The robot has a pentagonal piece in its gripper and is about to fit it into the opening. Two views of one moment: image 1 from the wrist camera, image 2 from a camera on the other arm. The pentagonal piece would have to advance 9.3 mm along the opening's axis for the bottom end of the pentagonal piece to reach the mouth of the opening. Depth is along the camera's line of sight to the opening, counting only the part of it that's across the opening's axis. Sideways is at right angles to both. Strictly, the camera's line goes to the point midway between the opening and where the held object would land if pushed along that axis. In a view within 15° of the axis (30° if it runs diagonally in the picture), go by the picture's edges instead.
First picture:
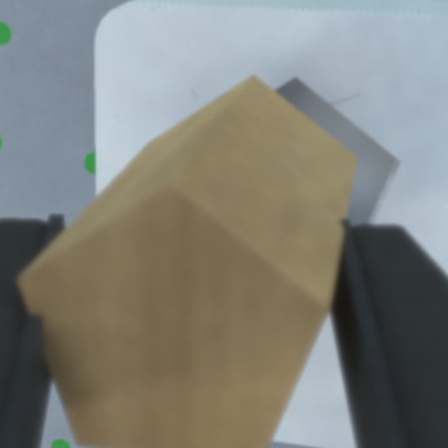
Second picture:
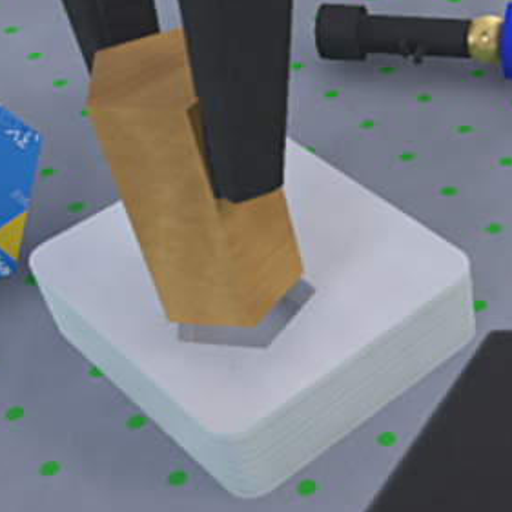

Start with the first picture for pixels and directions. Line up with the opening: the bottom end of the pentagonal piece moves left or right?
Right
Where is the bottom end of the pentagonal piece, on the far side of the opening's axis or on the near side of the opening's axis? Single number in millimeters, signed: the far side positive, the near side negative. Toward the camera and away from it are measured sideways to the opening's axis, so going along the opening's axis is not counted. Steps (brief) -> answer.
The first picture: leading end at [249, 182], opening at [290, 186]
The second picture: leading end at [230, 283], opening at [241, 300]
Let g be the gap along the axis, d the offset away from the first picture's camera, and s the offset to the right in the first picture
s ≈ -4.8 mm
In the first picture it looks 1.8 mm out along the axis: 0.32 g + 0.95 d + 0.05 s = 1.8
In the second picture it looks 3.6 mm out along the axis: 0.74 g + 0.68 s = 3.6
Solving: g = 9.3 mm, d = -1.0 mm
Final answer: -1.0
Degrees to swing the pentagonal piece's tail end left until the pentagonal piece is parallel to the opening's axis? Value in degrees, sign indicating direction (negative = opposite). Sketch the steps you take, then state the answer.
Leading end at [249, 182]
30 mm back along its center line: [204, 270]
If it were straight, that would be at [194, 269]
The difference has a component of 8.7 px right
At about 10.26 px/mm, that's 8.7 / 10.26 = 0.8 mm
Its tail end leans asin(0.8 / 30) = 2° that way, so its leading end points left
Final answer: 2
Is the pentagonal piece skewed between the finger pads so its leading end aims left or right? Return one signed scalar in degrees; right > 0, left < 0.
12
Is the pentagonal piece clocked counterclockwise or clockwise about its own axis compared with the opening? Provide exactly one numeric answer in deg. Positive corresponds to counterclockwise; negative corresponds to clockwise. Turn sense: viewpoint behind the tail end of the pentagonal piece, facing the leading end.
0
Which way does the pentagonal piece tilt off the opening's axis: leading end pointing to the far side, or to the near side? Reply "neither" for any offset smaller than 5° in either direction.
neither
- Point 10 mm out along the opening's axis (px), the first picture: [278, 209]
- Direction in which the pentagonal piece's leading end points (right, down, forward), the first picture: [0.22, -0.30, 0.93]
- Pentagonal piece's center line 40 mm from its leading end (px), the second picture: [172, 102]
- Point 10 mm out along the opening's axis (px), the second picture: [230, 262]
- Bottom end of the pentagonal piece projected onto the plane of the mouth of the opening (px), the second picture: [241, 318]
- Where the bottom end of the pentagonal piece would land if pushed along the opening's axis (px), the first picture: [261, 162]
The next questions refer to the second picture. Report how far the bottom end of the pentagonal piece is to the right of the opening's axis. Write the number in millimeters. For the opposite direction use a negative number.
-1.0
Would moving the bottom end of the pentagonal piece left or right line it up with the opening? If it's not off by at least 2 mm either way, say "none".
none
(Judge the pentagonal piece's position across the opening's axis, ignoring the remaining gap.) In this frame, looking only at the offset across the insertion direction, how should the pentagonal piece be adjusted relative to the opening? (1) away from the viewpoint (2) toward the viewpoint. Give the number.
1
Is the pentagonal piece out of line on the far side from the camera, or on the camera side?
On the camera side, 4.8 mm.
